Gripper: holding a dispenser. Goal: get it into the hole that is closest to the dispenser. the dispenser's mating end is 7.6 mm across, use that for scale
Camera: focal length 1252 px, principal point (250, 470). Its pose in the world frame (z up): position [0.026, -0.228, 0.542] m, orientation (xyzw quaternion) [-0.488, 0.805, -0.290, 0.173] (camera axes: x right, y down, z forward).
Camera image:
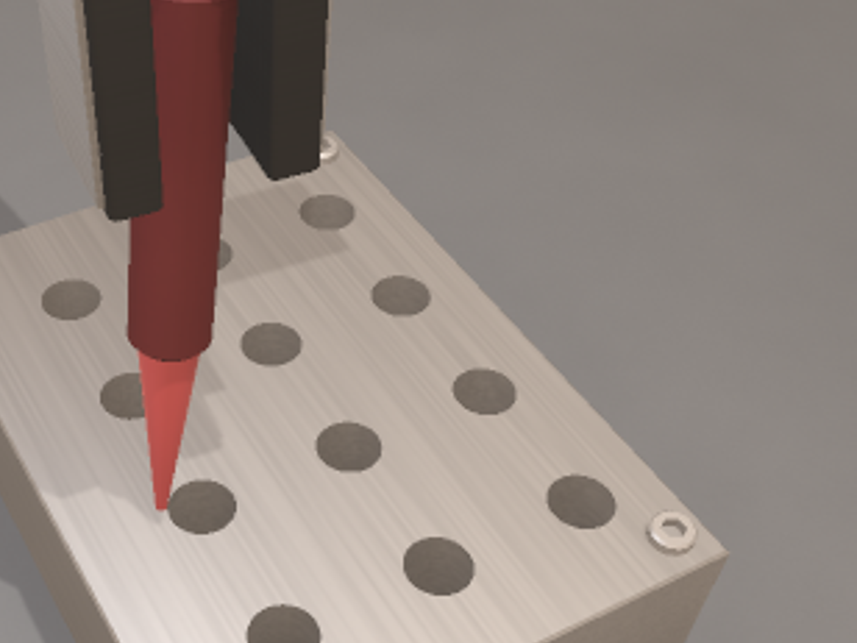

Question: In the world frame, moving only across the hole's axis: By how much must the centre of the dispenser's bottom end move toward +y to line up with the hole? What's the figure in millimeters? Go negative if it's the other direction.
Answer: -5.8

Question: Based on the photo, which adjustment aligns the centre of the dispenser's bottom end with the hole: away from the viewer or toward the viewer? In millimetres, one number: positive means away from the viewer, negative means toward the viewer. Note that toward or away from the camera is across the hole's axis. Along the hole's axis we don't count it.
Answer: 2.2

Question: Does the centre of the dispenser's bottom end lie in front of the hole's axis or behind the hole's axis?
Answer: In front

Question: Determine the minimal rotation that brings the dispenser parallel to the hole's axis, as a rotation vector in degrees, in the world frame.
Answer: [-9, -6, 0]

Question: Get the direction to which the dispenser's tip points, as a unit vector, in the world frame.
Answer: [-0.11, 0.15, -0.98]

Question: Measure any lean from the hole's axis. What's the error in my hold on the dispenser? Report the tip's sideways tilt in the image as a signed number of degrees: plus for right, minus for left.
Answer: -5.4°

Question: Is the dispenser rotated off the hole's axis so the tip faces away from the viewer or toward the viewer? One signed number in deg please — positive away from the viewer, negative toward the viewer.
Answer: -9.2

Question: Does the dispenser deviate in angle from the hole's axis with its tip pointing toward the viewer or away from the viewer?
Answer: Toward
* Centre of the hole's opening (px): (202, 506)
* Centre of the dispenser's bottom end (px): (161, 507)
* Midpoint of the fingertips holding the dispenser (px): (189, 151)
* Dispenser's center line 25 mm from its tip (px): (169, 350)
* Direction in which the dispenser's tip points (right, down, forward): [-0.08, 0.75, 0.65]
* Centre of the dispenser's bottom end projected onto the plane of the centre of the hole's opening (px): (162, 522)
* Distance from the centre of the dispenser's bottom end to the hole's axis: 5.8 mm
